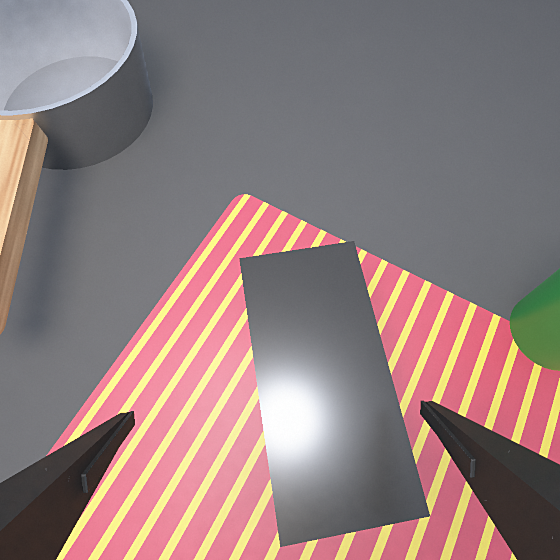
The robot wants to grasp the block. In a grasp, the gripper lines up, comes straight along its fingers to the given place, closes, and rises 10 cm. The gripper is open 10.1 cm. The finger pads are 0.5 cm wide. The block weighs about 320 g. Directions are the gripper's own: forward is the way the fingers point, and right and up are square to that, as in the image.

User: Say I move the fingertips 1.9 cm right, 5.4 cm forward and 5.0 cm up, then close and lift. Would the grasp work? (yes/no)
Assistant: no

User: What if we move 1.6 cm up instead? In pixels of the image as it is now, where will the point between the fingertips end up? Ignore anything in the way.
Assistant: (277, 369)

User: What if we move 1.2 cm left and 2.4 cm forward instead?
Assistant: (249, 385)

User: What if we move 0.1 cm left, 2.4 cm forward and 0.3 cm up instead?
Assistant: (274, 378)

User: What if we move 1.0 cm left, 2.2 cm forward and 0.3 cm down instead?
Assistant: (254, 394)

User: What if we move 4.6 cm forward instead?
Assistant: (276, 364)

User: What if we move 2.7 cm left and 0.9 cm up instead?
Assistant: (200, 390)

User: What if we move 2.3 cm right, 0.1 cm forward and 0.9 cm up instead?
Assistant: (341, 384)

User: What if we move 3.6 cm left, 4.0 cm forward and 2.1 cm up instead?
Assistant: (195, 328)
